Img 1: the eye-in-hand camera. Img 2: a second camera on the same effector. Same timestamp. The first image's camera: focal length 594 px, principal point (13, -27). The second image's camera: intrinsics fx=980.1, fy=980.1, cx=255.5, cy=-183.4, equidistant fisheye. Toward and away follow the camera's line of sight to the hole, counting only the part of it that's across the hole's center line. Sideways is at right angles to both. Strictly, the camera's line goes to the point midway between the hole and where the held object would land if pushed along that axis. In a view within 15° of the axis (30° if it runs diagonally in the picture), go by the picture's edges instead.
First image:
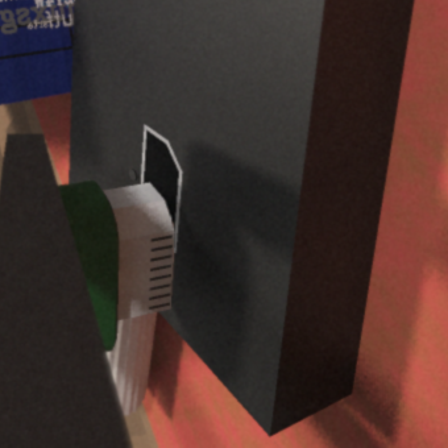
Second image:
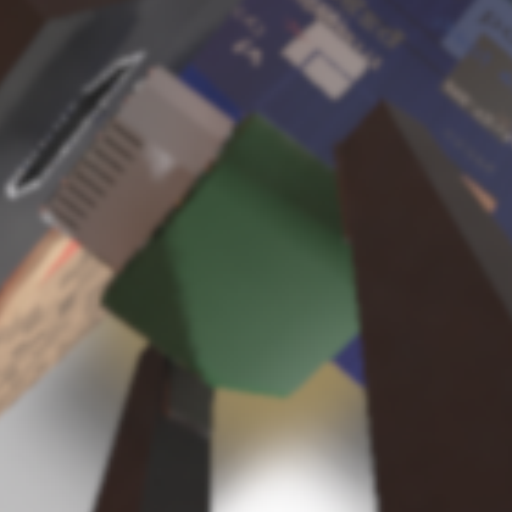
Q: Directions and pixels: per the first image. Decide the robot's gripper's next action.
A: Swing the gripped component's back end 5 degrees toward the bottom of the picture and 9 degrees toward the viewer, pivoting on its leading end. Move the gripped component 8.0 mm toward the top of the picture and 2.1 mm away from the viewer. Then push it straight in.
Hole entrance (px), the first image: (159, 196)
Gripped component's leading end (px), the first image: (161, 252)
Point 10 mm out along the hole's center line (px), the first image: (109, 210)
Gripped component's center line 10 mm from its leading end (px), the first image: (101, 264)
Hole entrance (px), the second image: (67, 130)
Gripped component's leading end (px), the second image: (90, 147)
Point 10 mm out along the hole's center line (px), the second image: (134, 196)
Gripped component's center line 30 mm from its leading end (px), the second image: (335, 325)
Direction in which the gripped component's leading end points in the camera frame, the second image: [-0.80, -0.59, 0.11]
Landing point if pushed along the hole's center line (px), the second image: (58, 115)
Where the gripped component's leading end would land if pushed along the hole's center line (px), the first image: (184, 244)
